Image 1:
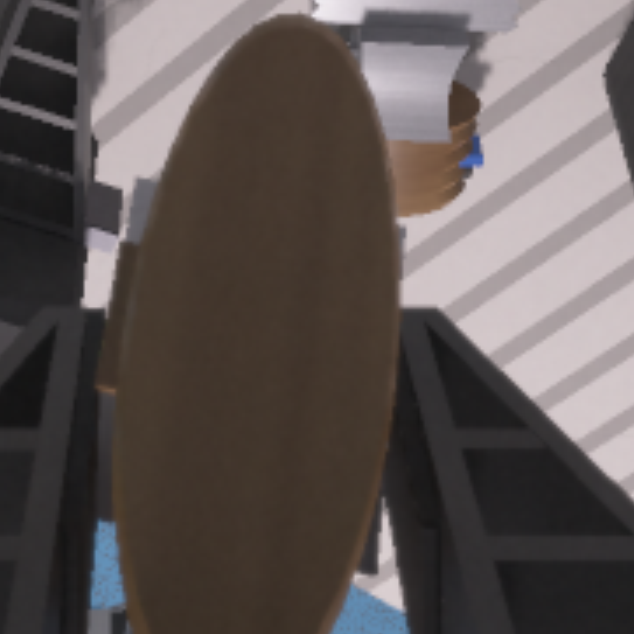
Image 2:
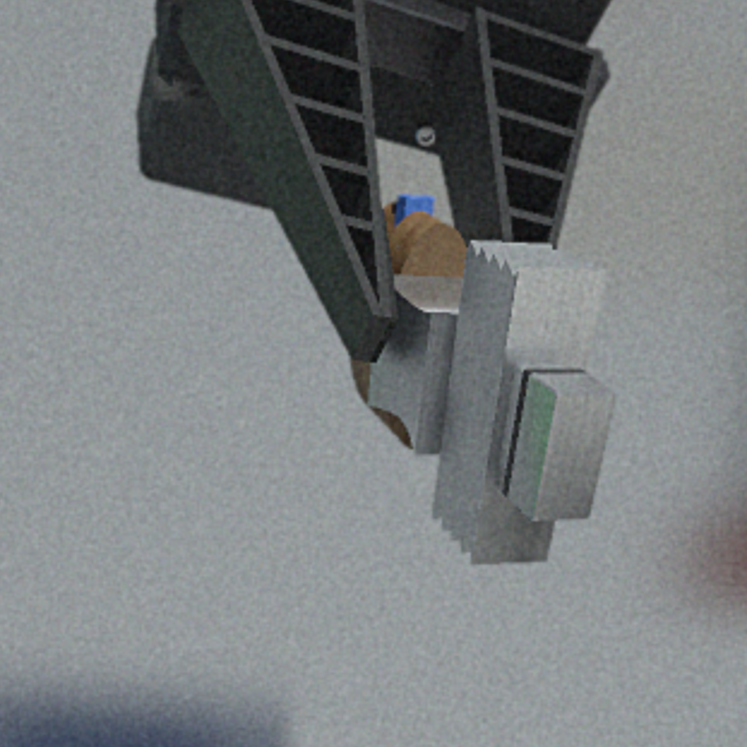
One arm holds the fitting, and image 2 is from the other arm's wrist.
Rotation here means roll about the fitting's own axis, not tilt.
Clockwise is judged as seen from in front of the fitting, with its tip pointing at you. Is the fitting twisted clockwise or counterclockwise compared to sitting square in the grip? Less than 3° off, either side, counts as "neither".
counterclockwise

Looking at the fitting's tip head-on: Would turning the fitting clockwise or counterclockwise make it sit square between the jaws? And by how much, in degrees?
clockwise, 9°

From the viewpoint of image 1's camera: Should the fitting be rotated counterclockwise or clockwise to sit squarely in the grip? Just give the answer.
counterclockwise

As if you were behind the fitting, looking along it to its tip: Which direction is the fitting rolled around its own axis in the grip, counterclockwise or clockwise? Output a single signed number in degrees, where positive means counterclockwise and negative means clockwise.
-9

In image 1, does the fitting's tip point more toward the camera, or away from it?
away
